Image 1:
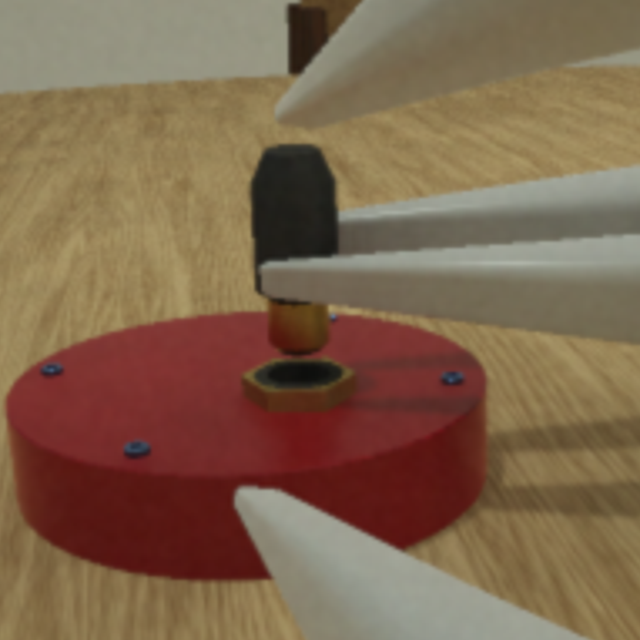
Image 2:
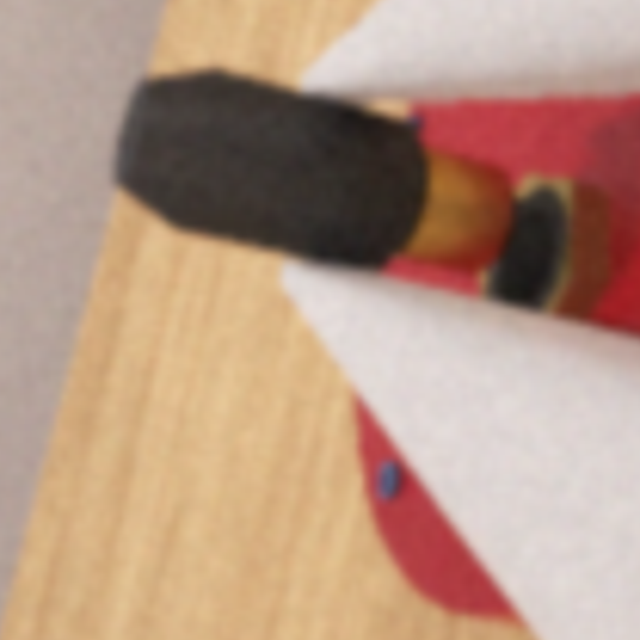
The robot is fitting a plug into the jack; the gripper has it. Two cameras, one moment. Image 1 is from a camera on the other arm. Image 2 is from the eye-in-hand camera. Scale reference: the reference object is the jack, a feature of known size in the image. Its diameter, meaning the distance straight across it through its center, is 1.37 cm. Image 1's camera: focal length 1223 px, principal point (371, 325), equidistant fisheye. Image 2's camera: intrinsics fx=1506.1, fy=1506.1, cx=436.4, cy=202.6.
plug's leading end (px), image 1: (299, 348)
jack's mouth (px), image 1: (298, 373)
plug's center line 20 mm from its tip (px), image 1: (296, 259)
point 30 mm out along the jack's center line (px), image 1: (292, 236)
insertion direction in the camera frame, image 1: [0.02, 0.96, 0.29]
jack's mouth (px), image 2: (524, 264)
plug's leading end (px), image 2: (499, 224)
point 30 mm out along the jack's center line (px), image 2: (285, 192)
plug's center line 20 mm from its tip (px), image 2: (339, 184)
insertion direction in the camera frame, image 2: [0.89, 0.28, 0.37]
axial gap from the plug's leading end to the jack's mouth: 4.5 mm
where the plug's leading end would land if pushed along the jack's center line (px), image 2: (533, 234)
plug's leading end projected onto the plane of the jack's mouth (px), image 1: (300, 368)
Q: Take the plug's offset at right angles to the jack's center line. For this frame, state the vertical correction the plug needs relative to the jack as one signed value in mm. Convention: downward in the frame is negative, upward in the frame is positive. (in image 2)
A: -3.7 mm
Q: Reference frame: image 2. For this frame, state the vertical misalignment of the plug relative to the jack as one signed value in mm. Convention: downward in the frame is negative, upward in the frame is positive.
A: +3.7 mm
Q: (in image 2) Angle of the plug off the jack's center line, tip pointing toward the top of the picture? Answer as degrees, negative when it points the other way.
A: +3.1
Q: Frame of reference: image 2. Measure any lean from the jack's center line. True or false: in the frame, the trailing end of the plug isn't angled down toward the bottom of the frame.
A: False
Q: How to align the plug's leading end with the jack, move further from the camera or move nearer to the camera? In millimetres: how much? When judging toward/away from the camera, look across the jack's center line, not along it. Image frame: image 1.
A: 3.7 mm nearer
